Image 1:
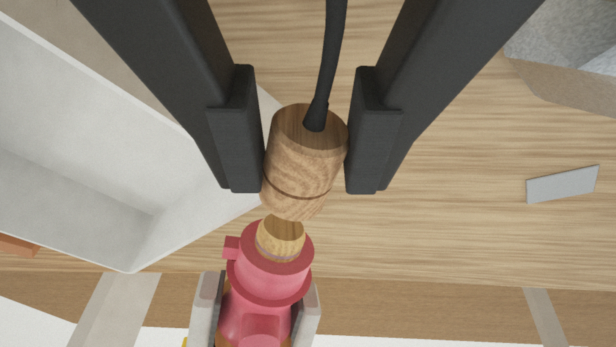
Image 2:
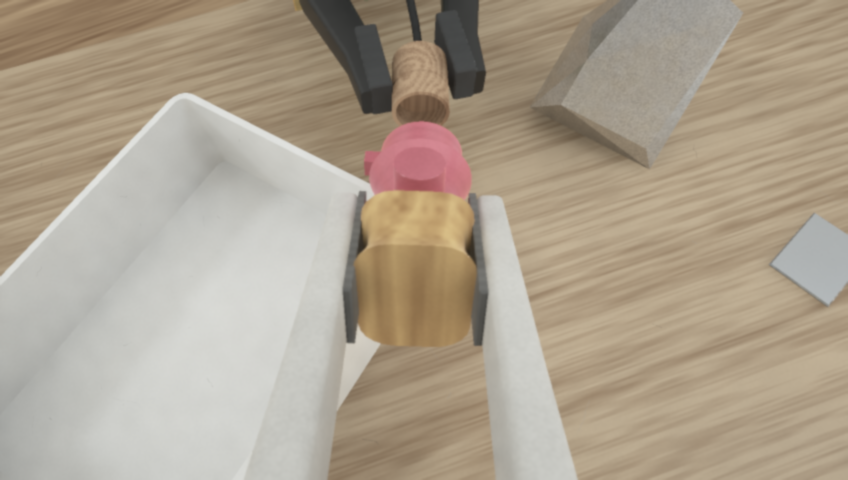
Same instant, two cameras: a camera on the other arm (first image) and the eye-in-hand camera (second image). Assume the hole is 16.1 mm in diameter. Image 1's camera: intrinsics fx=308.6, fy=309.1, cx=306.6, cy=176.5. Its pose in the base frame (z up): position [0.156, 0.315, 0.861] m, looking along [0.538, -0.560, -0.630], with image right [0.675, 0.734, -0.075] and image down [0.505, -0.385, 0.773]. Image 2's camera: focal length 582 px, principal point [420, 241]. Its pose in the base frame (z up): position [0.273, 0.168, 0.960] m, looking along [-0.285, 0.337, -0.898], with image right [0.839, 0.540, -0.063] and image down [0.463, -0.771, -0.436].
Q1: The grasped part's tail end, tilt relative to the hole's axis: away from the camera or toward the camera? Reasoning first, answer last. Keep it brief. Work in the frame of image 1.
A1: Tip at [284, 225]
50 mm back along its center line: [253, 320]
If it were straight, that would be at [262, 292]
The difference has a component of 30.4 px toward the camera
At about 2.55 px/mm, that's 30.4 / 2.55 = 11.9 mm
Its tail end leans asin(11.9 / 50) = 14° that way, so its tip points away from the camera
Answer: Toward

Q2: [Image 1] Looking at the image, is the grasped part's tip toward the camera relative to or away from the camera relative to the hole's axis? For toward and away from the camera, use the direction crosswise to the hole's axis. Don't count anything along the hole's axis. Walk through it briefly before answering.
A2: Image 1: tip at [284, 225], hole at [292, 193]
Image 2: tip at [422, 140], hole at [420, 112]
Let g be the gap along the axis, d the offset away from image 1's camera, and s the offset to the right in image 1
s ≈ 0.6 mm
In image 1 it looks 10.1 mm out along the axis: 0.66 g - 0.75 d = 10.1
In image 2 it looks 8.1 mm out along the axis: 0.73 g + 0.68 d - 0.13 s = 8.1
Solving: g = 13.0 mm, d = -2.0 mm
Answer: Toward

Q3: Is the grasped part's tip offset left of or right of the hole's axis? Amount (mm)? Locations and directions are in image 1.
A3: Right, 0.6 mm

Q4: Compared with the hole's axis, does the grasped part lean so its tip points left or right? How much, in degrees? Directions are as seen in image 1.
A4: 0°

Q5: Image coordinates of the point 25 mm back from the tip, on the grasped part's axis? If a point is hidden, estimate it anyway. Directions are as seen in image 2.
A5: [419, 193]

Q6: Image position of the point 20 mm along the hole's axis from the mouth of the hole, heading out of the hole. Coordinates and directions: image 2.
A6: [422, 162]

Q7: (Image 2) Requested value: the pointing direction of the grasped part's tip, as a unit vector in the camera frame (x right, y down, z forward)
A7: [0.03, -0.71, 0.70]

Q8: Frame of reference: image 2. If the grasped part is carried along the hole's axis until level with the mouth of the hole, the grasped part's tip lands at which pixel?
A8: [421, 108]

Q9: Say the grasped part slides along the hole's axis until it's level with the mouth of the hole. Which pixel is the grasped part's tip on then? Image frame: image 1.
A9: [292, 199]

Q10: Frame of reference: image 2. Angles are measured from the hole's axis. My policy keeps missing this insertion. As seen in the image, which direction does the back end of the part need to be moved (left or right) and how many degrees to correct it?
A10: Right, 3 degrees
